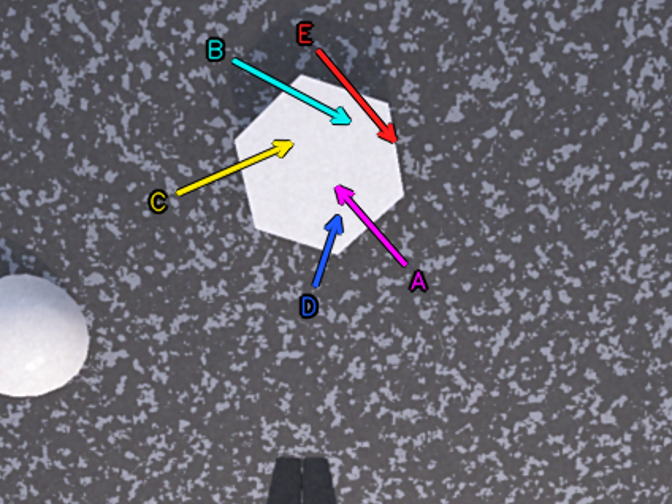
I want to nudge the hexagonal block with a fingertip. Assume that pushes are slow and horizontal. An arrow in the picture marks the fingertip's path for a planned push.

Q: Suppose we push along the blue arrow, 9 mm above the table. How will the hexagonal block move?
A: It slides, and turns counterclockwise by about 20° (seen from above).

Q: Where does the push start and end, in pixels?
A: From [315, 285] to [337, 217]
